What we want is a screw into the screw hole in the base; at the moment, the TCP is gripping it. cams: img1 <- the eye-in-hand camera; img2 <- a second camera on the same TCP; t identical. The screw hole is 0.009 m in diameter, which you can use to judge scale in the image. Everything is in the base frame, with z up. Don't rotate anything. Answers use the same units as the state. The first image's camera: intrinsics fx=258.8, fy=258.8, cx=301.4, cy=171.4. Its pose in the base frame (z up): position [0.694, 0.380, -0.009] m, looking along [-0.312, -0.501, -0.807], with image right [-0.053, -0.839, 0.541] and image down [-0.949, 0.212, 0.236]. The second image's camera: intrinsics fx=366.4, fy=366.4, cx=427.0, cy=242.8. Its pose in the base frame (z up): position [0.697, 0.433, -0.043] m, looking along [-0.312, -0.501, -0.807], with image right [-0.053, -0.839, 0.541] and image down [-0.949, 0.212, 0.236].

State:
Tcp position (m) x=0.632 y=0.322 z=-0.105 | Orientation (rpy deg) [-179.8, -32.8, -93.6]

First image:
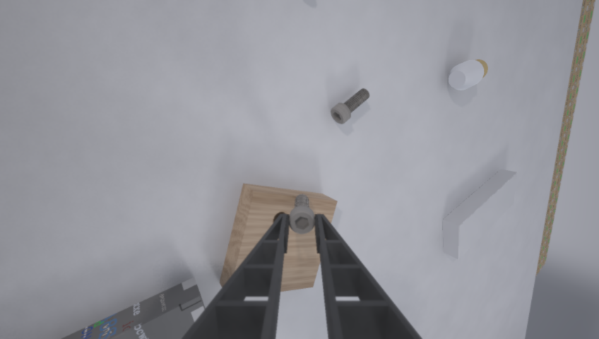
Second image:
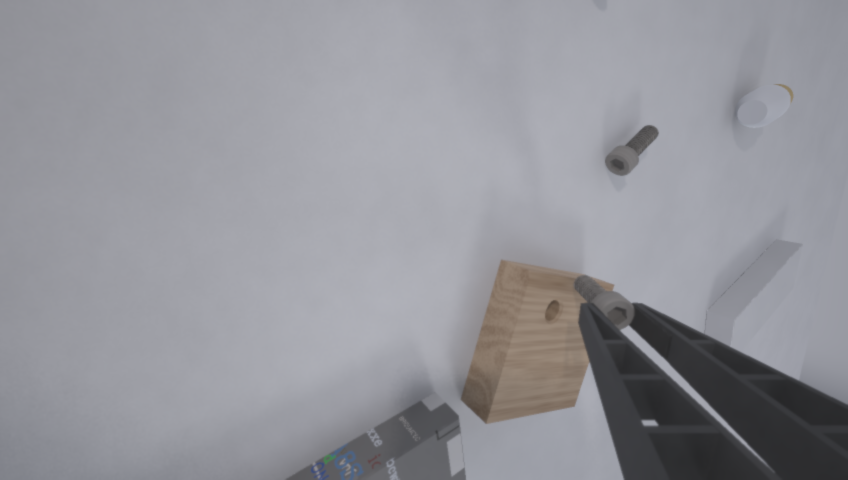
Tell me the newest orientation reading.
[-179.8, -32.8, -93.6]
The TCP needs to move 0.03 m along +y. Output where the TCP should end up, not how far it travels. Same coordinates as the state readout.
x=0.632 y=0.352 z=-0.105
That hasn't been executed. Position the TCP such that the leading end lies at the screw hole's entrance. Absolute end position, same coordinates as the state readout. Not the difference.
x=0.622 y=0.335 z=-0.108
